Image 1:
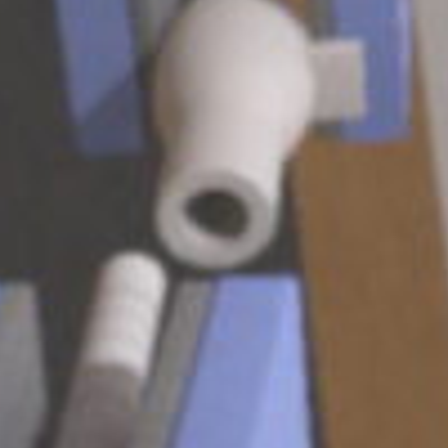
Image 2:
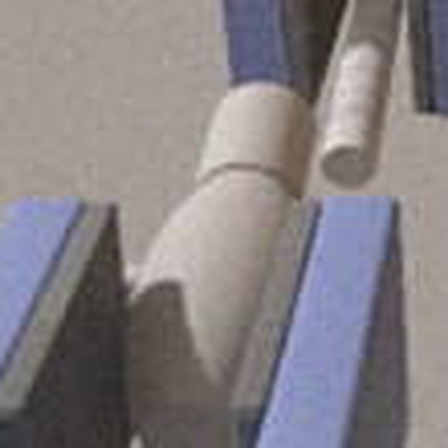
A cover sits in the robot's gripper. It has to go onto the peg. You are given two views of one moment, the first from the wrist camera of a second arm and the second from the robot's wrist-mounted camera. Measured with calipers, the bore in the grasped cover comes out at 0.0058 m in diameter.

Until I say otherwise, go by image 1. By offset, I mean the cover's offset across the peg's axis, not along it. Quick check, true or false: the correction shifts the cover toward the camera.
False
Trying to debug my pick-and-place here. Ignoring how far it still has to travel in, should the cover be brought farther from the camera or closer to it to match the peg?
Farther
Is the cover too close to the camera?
Yes.
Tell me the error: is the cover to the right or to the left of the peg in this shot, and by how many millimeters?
To the right, 6 millimeters
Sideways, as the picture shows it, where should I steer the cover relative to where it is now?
Further left
